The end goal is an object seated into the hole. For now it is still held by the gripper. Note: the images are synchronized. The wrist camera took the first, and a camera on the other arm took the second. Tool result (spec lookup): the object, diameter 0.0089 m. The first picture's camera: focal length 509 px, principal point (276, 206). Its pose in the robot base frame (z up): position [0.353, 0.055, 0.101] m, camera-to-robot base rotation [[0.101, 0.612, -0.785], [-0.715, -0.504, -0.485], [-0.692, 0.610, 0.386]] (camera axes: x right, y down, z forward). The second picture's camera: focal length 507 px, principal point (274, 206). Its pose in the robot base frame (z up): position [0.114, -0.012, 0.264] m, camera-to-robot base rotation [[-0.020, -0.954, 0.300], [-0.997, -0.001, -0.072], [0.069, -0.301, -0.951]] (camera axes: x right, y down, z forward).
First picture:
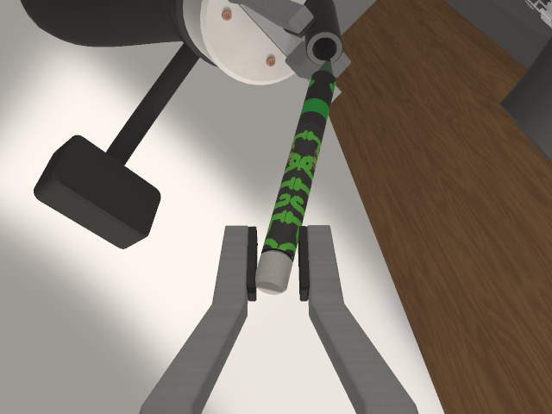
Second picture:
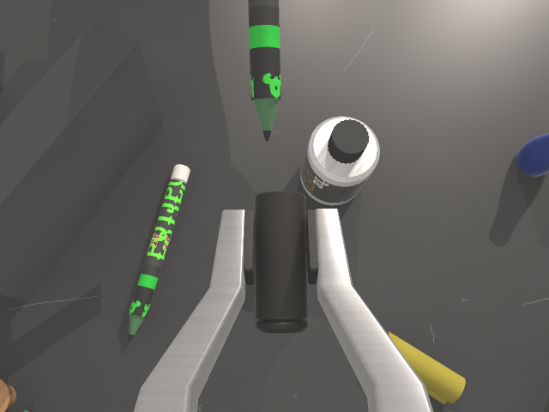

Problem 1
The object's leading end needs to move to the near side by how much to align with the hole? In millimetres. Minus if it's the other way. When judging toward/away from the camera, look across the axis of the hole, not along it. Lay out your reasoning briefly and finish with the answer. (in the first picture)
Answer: The first picture: leading end at (329, 58), hole at (324, 49)
The second picture: leading end at (267, 140), hole at (280, 195)
Let g be the gap along the axis, d the offset away from the first picture's camera, and s the offset to the right in the first picture
s ≈ 1.1 mm
In the first picture it looks 3.6 mm out along the axis: 0.46 g + 0.89 d = 3.6
In the second picture it looks 16.4 mm out along the axis: 0.98 g + 0.09 d - 0.16 s = 16.4
Solving: g = 17.4 mm, d = -4.9 mm
Final answer: -4.9
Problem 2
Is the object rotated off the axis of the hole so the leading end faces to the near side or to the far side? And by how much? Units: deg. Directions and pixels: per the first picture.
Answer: Near side, 8°
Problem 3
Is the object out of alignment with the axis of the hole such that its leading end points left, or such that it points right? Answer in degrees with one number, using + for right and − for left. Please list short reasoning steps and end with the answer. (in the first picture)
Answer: Leading end at (329, 58)
50 mm back along its center line: (302, 161)
If it were straight, that would be at (342, 141)
The difference has a component of 43.2 px left
At about 3.37 px/mm, that's 43.2 / 3.37 = 12.8 mm
Its tail end leans asin(12.8 / 50) = 15° that way, so its leading end points right
Final answer: 15
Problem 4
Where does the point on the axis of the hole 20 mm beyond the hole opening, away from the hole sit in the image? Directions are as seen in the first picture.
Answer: (328, 74)
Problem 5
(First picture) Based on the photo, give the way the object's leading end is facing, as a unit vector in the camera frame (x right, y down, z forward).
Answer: [0.22, -0.79, 0.57]
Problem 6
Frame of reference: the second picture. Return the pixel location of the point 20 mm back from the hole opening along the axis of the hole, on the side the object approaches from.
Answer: (279, 128)
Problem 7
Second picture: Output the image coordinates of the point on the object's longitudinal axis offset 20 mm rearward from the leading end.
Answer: (265, 72)
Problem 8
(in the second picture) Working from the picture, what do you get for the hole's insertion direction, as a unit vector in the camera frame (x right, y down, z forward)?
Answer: [0.01, 0.99, -0.16]
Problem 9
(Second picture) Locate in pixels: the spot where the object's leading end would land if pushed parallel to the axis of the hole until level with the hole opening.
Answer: (267, 197)
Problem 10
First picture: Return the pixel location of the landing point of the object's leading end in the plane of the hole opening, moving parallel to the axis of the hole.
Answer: (325, 37)
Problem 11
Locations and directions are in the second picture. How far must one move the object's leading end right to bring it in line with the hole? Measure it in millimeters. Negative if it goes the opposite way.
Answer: 3.6
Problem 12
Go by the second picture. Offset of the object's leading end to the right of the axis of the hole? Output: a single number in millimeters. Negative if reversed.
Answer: -3.6
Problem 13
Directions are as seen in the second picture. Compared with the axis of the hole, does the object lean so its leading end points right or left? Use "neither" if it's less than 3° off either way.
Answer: neither
